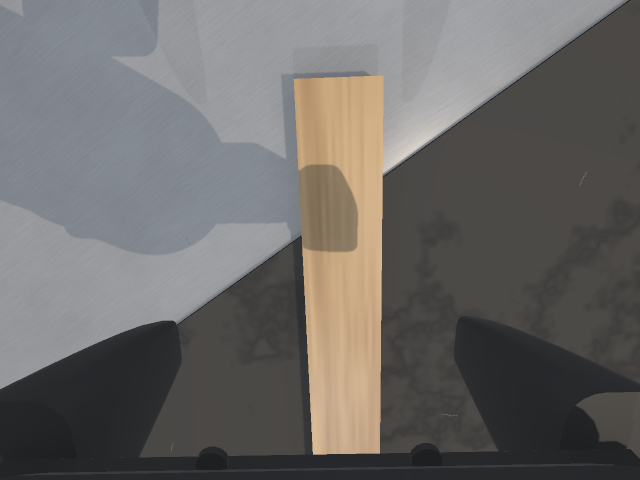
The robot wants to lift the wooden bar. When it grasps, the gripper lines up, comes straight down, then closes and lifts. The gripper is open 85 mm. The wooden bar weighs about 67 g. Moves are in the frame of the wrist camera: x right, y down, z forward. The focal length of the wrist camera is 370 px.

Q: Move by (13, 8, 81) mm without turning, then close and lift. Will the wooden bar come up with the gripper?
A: Yes.

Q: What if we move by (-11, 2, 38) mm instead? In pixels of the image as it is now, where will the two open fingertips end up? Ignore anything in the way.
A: (188, 321) and (395, 319)

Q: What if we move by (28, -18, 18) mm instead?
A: (278, 279) and (516, 276)

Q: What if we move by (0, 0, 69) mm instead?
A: (232, 304) and (404, 301)
